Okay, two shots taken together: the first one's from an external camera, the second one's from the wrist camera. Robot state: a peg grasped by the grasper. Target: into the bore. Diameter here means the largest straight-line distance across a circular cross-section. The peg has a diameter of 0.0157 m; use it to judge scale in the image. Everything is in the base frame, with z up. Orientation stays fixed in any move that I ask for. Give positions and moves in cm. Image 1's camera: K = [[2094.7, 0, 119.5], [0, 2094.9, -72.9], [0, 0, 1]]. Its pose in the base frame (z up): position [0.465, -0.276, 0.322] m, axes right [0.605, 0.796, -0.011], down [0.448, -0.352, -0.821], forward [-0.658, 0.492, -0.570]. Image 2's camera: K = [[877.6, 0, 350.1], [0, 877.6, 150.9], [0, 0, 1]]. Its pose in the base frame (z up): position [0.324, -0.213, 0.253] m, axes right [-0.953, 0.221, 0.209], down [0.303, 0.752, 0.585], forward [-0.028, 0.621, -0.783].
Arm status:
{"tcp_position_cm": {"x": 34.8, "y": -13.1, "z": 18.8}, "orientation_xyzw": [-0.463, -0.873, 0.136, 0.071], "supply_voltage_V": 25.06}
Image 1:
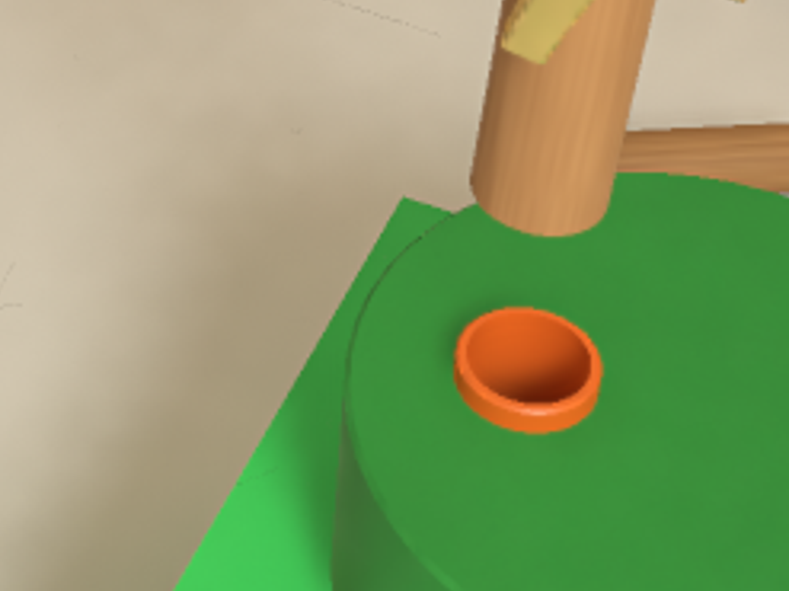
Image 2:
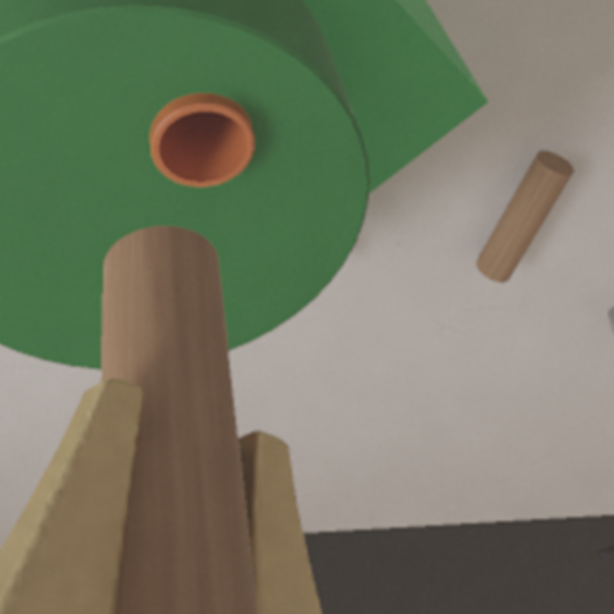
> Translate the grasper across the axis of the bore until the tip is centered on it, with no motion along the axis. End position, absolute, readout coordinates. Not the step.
{"x": 34.2, "y": -12.1, "z": 18.8}
